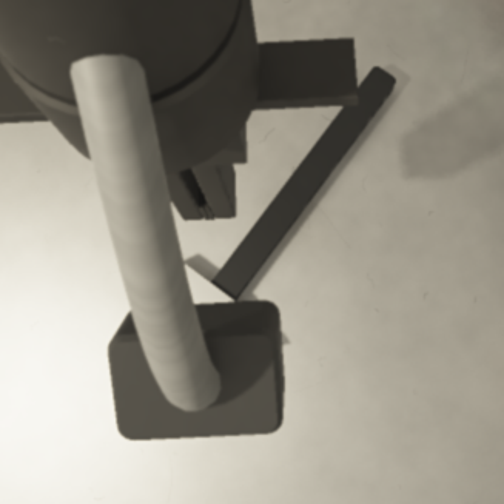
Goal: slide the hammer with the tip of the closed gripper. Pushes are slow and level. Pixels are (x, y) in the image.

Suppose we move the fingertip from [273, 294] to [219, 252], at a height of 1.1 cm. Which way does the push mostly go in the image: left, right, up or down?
left

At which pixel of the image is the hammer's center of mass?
[222, 286]

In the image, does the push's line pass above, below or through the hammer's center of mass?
Above it

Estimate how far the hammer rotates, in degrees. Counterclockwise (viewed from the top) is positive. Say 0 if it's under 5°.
44
